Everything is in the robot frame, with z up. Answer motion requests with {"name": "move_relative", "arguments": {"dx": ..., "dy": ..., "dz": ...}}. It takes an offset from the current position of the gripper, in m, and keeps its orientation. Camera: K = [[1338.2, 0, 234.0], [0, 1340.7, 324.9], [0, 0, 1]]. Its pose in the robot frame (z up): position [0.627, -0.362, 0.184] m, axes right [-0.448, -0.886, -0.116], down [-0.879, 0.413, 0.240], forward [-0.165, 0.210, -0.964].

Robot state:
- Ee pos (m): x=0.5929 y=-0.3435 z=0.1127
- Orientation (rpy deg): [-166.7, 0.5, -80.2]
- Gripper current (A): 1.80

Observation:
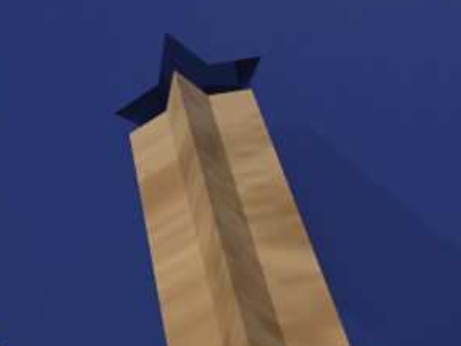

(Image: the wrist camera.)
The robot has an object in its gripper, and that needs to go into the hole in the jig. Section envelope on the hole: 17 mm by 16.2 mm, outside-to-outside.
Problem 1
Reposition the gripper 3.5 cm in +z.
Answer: {"name": "move_relative", "arguments": {"dx": 0.0000, "dy": 0.0000, "dz": 0.0350}}
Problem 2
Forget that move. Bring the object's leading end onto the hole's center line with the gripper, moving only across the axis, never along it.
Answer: {"name": "move_relative", "arguments": {"dx": 0.0009, "dy": -0.0006, "dz": 0.0002}}
